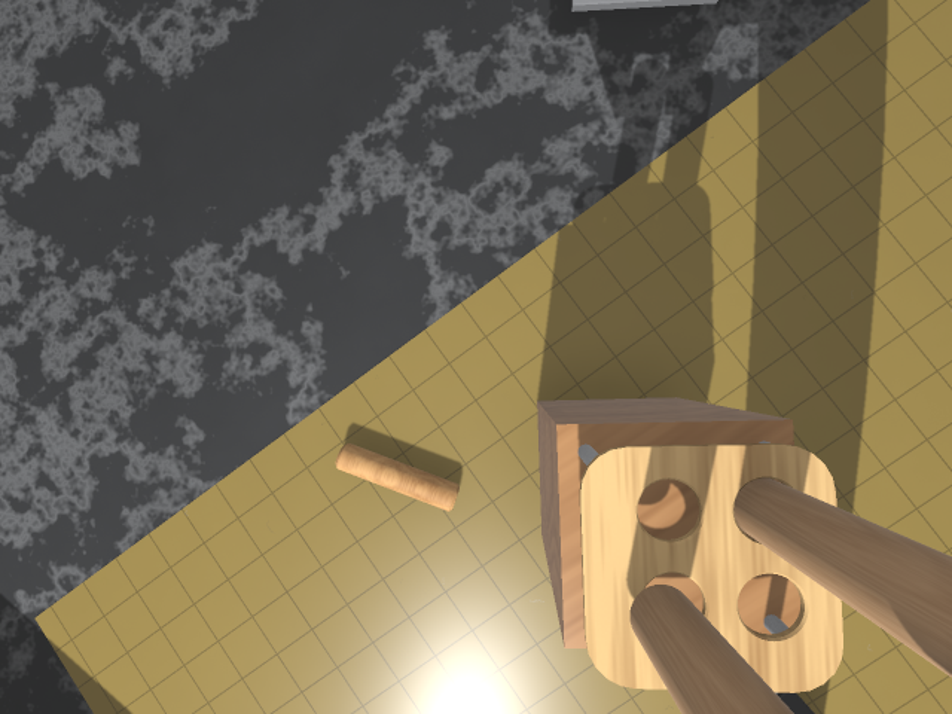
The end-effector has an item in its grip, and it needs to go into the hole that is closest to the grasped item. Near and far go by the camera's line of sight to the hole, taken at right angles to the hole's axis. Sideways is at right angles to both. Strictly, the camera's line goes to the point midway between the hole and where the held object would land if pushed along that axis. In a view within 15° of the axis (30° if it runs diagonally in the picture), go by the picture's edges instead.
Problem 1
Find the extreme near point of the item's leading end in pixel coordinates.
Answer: (643, 589)
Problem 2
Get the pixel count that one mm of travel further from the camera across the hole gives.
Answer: 3.9
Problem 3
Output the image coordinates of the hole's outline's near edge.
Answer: (656, 578)
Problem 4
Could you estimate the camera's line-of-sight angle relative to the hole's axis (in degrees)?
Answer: 33.5 degrees
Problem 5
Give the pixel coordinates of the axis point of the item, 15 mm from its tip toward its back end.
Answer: (690, 655)
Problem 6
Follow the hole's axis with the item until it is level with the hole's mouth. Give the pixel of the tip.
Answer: (654, 604)
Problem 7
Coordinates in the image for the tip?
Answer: (661, 616)
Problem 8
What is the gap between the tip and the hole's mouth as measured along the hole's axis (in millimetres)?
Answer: 5.6 mm
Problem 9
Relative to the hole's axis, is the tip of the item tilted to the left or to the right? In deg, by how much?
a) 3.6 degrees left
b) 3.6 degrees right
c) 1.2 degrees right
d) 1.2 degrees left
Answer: a
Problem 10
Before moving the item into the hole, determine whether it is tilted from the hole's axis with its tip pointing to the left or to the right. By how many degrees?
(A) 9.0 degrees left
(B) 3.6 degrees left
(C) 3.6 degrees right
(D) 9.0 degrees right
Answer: B
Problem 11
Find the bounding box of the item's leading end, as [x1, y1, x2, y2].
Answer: [630, 584, 693, 649]
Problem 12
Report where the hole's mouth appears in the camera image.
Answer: (674, 605)
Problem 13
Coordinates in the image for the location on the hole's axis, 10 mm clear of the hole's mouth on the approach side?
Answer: (690, 629)
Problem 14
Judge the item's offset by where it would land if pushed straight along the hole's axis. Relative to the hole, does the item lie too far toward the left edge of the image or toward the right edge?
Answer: It lies too far toward the left edge.
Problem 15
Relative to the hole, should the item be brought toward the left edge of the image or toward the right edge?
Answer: It should be brought toward the right edge.
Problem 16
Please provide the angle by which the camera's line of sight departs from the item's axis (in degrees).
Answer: 34.5 degrees
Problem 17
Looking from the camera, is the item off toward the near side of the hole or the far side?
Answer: Near side
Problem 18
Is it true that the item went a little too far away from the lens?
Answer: No
